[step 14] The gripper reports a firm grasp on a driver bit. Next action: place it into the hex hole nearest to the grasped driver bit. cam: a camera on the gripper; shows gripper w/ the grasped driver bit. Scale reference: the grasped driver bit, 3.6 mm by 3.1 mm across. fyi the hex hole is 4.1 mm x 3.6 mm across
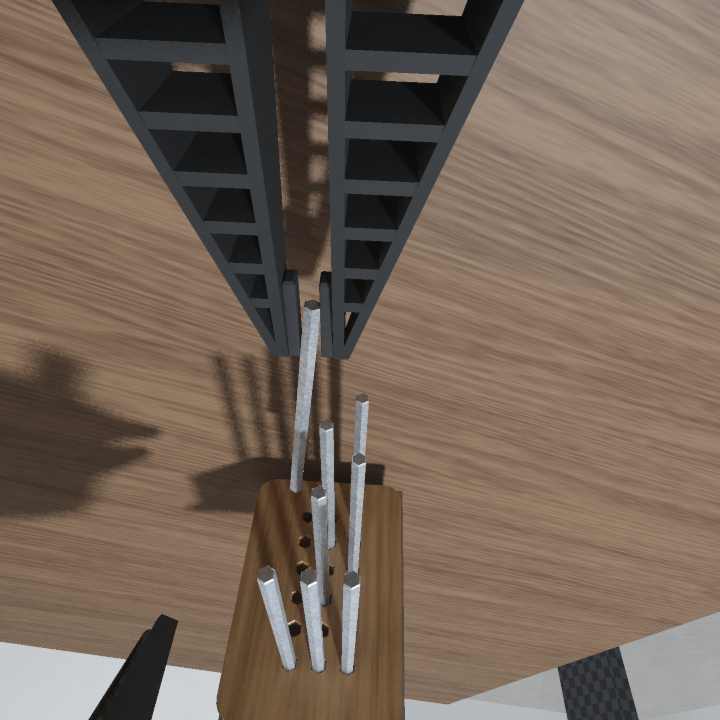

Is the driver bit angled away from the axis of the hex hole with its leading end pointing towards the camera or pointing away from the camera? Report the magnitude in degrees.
2 degrees away
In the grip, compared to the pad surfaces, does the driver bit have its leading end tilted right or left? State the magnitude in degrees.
6 degrees left
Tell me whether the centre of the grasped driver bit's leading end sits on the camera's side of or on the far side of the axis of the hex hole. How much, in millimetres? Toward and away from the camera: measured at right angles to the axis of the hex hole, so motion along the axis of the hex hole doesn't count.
2 mm to the far side
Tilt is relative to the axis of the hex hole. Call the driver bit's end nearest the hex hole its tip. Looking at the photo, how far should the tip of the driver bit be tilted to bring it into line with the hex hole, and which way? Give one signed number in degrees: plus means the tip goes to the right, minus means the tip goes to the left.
6°
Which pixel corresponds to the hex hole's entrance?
[305, 541]
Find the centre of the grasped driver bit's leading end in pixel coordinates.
[295, 487]
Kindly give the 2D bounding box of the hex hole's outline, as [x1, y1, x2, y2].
[299, 535, 310, 547]
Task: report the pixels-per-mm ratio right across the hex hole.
3.2
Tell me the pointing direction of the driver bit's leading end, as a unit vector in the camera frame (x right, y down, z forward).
[-0.14, 0.67, 0.73]
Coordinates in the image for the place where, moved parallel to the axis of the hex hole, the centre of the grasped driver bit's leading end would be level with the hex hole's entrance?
[301, 535]
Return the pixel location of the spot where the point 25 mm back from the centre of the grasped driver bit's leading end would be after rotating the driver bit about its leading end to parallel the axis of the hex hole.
[289, 435]
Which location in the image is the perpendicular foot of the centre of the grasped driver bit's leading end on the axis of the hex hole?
[299, 493]
